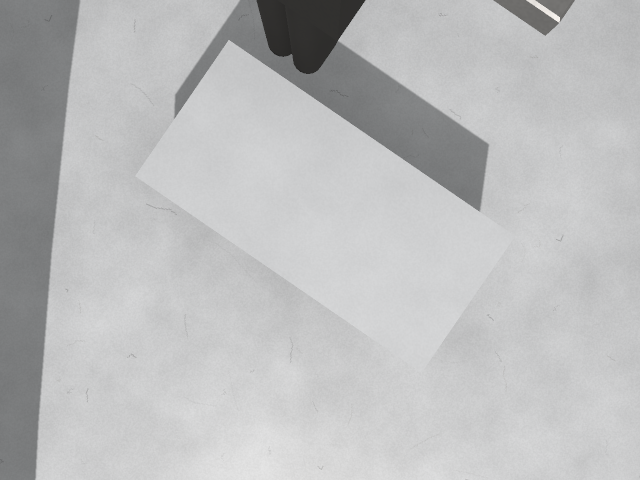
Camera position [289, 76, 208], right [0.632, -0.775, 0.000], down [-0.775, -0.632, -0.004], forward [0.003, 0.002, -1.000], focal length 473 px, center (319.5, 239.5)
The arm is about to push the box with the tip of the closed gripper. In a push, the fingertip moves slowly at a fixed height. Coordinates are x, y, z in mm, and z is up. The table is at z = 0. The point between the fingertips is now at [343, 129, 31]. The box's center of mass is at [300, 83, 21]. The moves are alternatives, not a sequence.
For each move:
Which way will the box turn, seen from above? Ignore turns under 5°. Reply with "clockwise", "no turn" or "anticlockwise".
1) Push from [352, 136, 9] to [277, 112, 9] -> anticlockwise
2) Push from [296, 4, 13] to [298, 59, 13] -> no turn
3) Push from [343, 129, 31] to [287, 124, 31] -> anticlockwise
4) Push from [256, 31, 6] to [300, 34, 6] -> anticlockwise
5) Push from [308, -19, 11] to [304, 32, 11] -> no turn
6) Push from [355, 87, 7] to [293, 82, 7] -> no turn
